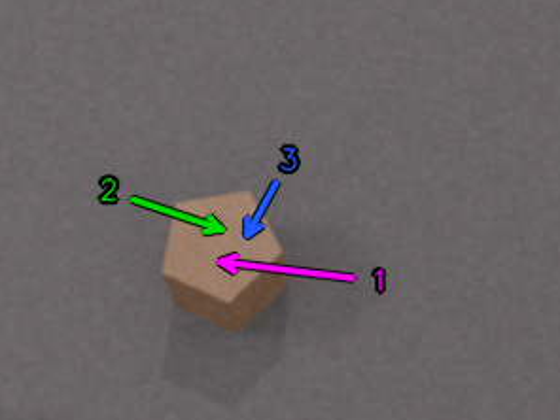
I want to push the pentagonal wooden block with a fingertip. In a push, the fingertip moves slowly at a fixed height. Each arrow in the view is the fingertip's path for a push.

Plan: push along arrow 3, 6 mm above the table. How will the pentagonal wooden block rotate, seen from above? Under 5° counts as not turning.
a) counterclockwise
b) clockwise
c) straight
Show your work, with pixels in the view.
The push goes from [275, 183] to [247, 235].
In the view, it goes mostly down.
The center of mass is at [224, 260]. Projected to the push's height, it's at [227, 271].
The push's line passes through the center of mass.
Pushing down, through the center of mass, slides it with almost no turn.
Answer: c
